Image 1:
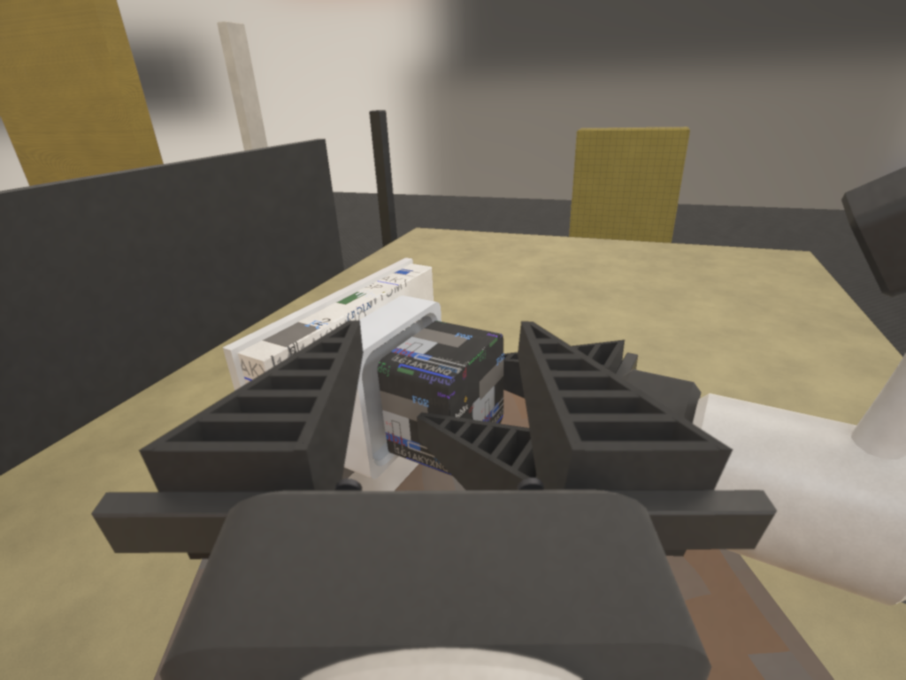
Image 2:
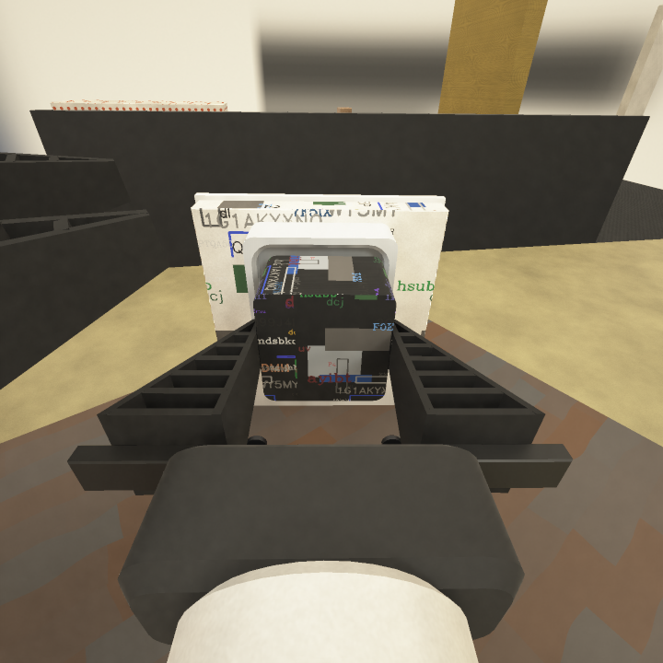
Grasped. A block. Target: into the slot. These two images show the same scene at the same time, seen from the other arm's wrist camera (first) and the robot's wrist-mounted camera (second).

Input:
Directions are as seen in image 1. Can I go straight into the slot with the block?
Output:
Yes. It's lined up and straight, so guide it straight in.
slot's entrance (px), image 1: (407, 387)
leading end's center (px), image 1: (414, 384)
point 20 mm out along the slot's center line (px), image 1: (441, 397)
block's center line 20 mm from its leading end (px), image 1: (448, 394)
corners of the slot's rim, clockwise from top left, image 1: (362, 362), (435, 311), (440, 406), (377, 469)
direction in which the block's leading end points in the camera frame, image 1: [-0.86, -0.19, 0.47]
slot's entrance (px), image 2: (320, 306)
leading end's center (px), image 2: (325, 307)
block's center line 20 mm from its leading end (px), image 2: (324, 329)
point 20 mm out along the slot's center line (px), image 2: (320, 328)
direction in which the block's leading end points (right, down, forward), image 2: [-0.02, -0.55, 0.83]
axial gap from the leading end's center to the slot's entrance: 3.0 mm
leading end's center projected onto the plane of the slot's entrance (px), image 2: (325, 304)
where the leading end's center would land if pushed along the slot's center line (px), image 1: (409, 383)

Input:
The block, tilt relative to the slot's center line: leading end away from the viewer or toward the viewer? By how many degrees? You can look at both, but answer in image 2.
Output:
1° away
